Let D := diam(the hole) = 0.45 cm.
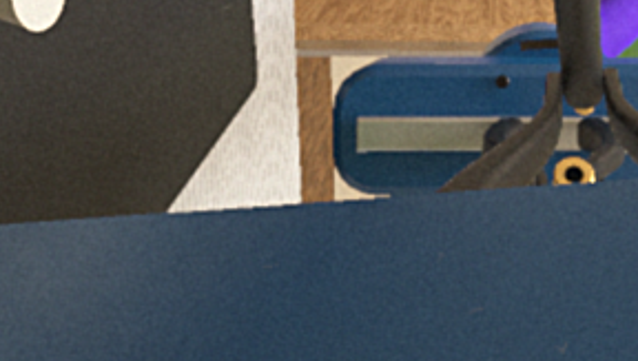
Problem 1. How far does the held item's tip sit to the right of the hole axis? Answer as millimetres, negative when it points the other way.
0
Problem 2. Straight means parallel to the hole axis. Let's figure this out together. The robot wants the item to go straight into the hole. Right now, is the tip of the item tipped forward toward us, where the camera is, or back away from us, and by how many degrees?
Back away from us, 1.8 degrees.
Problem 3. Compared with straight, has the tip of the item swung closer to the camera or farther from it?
farther
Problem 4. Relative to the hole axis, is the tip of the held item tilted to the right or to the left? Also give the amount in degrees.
right, 6.9°
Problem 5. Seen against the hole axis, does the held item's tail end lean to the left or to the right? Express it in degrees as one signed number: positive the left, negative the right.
6.9
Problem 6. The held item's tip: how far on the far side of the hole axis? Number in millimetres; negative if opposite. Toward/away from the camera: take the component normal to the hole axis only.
3
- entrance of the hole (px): (574, 174)
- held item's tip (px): (584, 106)
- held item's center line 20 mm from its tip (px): (579, 43)
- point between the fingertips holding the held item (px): (582, 79)
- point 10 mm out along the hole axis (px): (577, 149)
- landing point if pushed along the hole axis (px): (576, 164)
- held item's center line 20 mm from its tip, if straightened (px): (593, 42)
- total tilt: 7.2°
